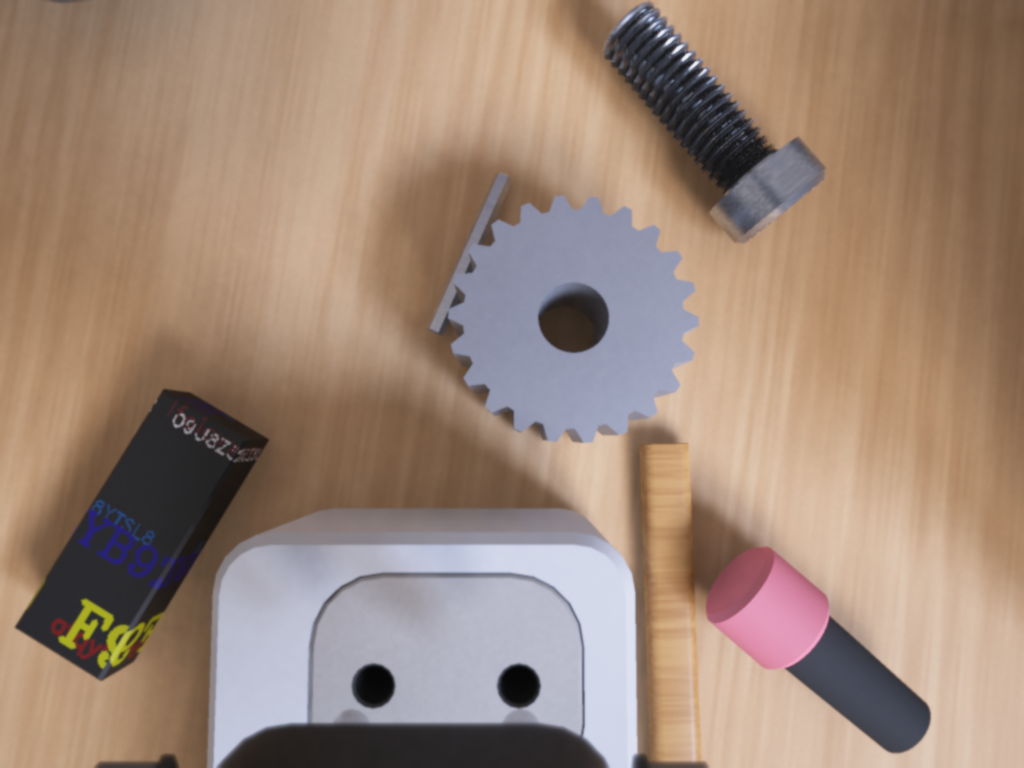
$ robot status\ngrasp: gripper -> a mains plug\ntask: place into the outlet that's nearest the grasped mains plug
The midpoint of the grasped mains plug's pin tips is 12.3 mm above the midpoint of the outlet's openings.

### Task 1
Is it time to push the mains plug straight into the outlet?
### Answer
Yes. It's lined up and straight, so guide it straight in.
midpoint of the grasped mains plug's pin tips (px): [436, 727]
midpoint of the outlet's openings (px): [446, 685]
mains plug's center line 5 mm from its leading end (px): [431, 747]
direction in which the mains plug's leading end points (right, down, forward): [0.00, 0.08, 1.00]
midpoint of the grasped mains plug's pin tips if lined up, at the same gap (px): [435, 725]
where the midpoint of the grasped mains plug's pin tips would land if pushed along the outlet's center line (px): [446, 687]
